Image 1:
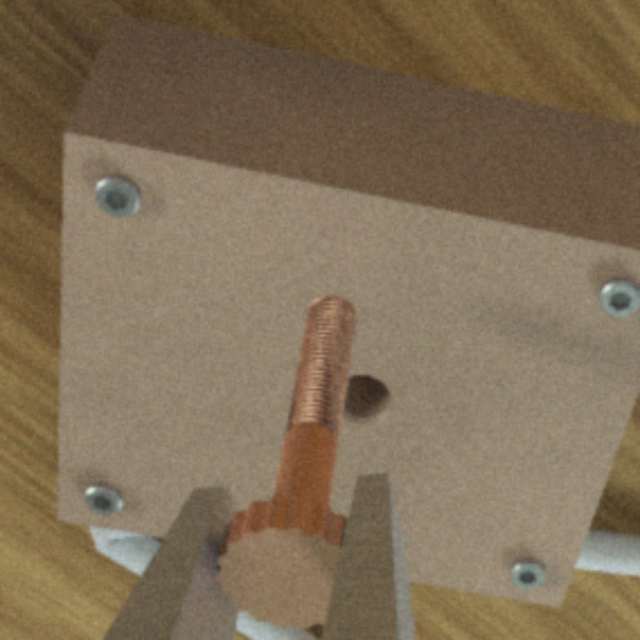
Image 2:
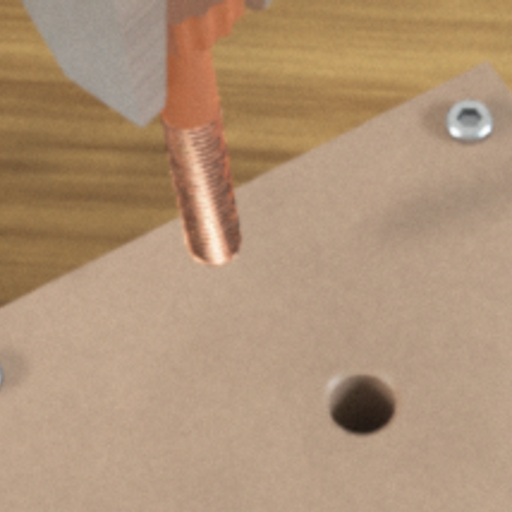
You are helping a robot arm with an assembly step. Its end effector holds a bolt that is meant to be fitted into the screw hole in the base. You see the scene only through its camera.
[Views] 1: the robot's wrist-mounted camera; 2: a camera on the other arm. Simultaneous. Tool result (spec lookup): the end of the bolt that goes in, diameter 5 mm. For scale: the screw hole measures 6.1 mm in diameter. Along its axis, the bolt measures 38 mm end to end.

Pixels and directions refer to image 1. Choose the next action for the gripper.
Shift the bolt 4.4 mm to the right and 16.5 mm away from the viewer. Then push it straight in.
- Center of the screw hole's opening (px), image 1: (363, 399)
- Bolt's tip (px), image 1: (333, 314)
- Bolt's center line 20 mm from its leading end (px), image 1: (311, 442)
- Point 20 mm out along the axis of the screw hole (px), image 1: (346, 520)
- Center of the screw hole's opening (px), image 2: (361, 401)
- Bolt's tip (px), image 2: (214, 243)
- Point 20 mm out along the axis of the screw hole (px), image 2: (350, 280)
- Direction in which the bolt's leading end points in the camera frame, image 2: [-0.04, 0.41, 0.91]
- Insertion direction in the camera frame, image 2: [-0.04, 0.41, 0.91]
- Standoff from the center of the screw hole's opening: 8.1 mm
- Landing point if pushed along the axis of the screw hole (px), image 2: (223, 292)
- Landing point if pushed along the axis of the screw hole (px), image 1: (340, 268)
